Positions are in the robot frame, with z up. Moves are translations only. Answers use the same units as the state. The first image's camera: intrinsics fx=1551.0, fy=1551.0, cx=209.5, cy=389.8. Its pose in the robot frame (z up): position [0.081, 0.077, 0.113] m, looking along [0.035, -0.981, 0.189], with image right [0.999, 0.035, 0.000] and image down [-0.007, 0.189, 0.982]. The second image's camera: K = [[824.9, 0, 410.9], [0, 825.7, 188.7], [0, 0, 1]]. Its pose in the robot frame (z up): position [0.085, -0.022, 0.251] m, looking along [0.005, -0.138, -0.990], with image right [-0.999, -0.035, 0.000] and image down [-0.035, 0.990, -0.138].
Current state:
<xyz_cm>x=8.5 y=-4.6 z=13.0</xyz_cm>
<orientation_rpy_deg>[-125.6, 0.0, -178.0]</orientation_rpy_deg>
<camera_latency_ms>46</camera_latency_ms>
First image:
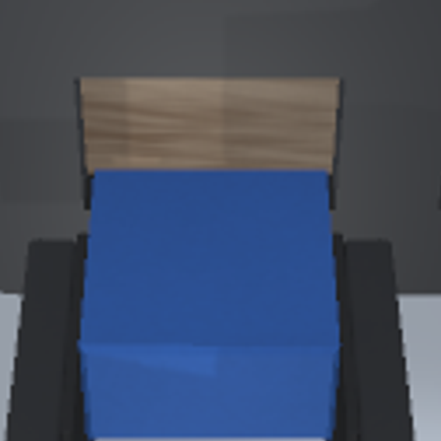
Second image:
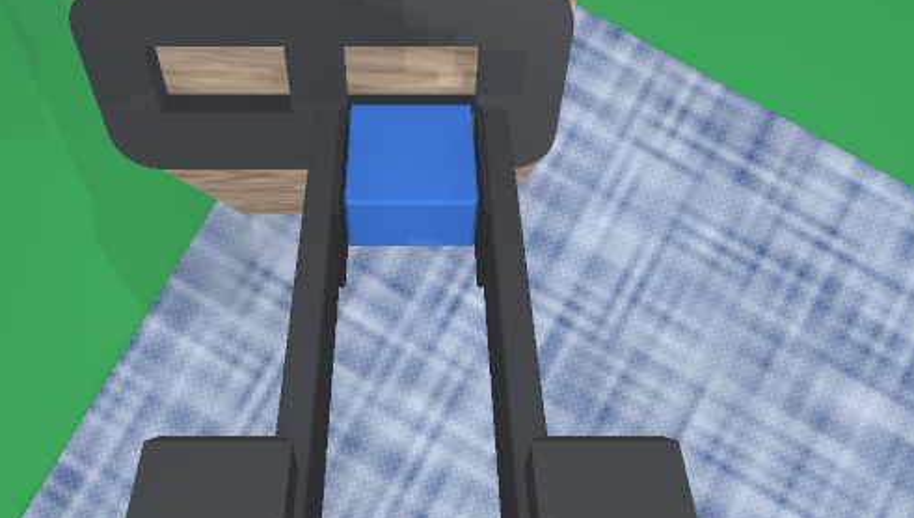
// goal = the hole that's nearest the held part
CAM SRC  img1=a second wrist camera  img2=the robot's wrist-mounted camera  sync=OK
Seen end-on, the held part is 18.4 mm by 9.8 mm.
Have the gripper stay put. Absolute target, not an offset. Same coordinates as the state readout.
x=8.5 y=-4.6 z=13.0
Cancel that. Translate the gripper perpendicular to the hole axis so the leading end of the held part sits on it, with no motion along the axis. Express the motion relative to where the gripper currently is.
x=0.0 y=-0.1 z=0.1
